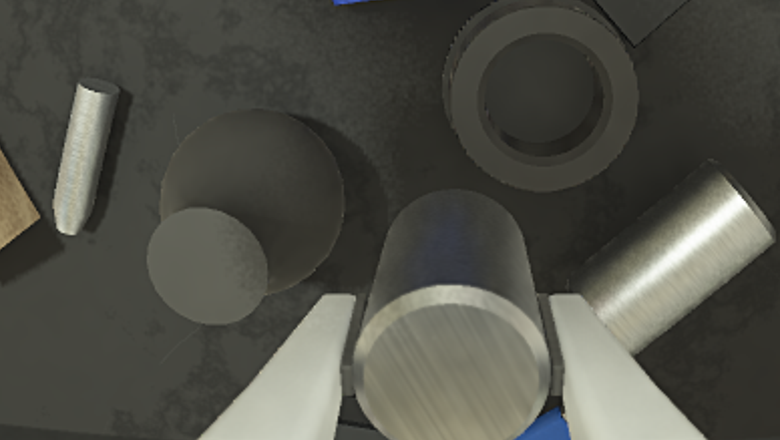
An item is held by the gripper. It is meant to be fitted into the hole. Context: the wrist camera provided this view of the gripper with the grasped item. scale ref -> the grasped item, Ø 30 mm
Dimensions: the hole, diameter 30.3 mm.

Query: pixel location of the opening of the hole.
(545,100)
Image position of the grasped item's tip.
(454,254)
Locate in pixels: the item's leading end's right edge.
(514,242)
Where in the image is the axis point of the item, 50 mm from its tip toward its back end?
(451,366)
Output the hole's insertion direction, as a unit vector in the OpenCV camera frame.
[0.00, -0.33, 0.94]
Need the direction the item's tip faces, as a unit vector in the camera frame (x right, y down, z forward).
[0.01, -0.28, 0.96]
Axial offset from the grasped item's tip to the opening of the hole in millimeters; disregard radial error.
Can't tell exactly when looking along the axis: about 26 to 47 mm. A side view would help.
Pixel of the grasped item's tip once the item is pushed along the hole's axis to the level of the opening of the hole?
(454,195)
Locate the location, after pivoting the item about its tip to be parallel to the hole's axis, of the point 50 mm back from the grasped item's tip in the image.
(454,380)
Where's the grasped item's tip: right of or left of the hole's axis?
left
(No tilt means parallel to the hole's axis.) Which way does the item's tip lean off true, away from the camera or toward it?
Away
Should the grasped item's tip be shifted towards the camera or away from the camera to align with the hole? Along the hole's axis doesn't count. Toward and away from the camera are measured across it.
towards
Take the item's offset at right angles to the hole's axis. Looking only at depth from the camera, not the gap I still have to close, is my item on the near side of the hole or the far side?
It's on the far side.
